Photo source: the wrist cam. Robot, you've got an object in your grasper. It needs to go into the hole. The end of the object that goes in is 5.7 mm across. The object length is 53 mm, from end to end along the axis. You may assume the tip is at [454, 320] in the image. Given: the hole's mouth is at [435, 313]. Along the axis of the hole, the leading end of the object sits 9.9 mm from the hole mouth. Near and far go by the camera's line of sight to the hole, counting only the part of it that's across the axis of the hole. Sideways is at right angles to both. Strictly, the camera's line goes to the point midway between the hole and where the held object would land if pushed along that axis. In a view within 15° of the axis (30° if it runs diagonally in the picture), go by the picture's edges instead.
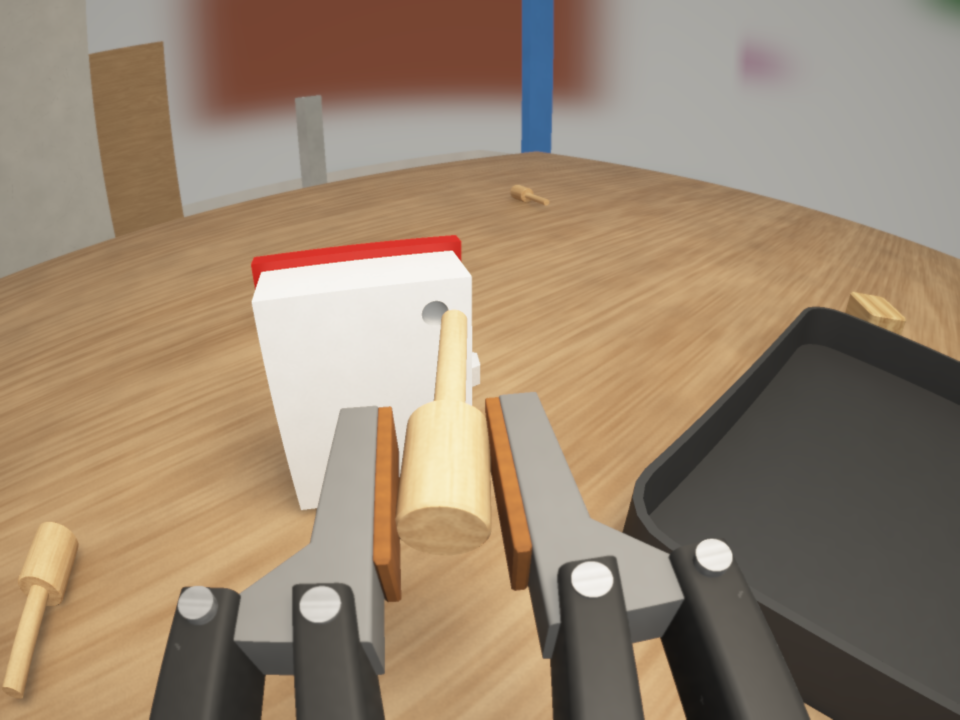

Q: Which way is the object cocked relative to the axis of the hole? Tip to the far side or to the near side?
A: Near side
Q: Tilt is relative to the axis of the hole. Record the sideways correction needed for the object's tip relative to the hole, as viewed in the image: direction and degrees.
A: Left, 17.1°
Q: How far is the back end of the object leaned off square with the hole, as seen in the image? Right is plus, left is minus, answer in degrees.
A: -17.1°
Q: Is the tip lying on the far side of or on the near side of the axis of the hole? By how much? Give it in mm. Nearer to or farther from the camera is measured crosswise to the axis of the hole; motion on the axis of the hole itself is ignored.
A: 1.3 mm to the near side
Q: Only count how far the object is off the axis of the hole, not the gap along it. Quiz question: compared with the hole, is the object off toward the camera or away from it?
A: Toward it
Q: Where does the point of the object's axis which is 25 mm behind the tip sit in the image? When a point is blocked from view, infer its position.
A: [449, 400]
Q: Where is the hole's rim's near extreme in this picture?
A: [429, 302]
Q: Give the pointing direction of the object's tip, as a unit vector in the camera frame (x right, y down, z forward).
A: [0.02, -0.63, 0.78]
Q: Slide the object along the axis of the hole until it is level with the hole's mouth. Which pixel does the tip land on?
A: [444, 302]
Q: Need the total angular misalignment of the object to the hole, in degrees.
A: 17.3
